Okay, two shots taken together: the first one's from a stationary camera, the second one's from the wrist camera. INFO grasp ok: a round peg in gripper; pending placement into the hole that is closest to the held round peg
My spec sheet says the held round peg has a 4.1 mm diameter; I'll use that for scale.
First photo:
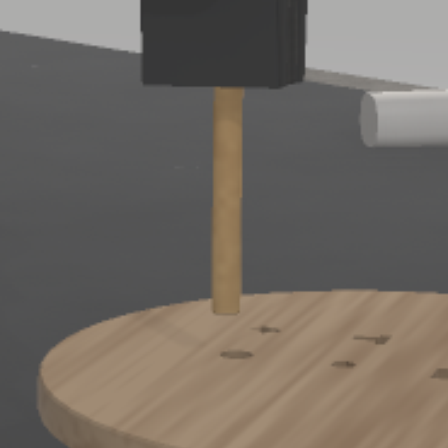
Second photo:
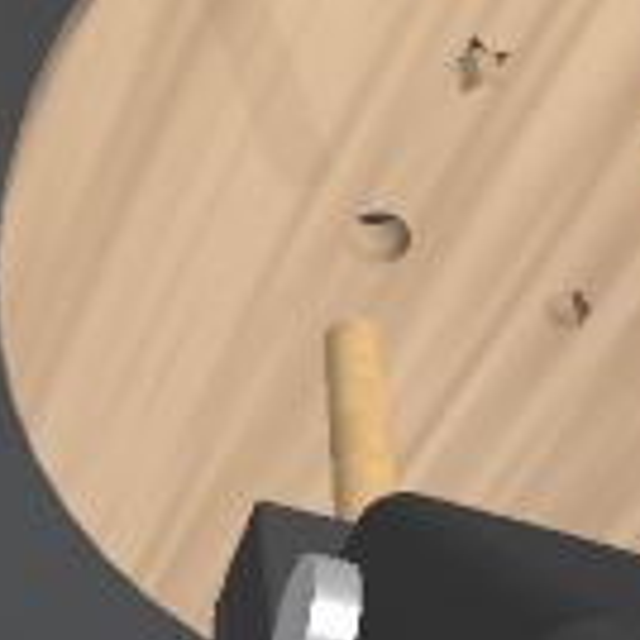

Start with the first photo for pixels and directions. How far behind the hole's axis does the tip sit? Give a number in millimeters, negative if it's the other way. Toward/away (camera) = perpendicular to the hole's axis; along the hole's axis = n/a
-4.0
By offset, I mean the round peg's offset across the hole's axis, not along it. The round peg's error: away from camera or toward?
Toward the camera.
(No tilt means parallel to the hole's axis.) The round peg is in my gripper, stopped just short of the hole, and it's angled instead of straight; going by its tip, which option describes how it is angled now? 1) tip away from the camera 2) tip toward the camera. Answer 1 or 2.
2
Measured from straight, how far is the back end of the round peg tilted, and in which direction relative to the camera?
6°, away from the camera
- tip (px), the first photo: [225, 313]
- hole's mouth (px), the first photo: [236, 354]
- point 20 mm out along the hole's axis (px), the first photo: [237, 219]
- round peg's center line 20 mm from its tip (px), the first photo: [227, 173]
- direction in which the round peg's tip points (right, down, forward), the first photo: [-0.01, 1.00, 0.05]
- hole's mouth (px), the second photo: [378, 238]
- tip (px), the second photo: [352, 339]
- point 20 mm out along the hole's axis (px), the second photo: [392, 421]
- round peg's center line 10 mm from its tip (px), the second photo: [359, 423]
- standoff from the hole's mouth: 7.1 mm
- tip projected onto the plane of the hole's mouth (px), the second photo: [349, 279]
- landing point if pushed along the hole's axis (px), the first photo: [225, 361]
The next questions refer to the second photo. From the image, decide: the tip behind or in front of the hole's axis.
behind
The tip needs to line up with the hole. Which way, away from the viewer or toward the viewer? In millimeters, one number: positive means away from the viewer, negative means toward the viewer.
-3.6
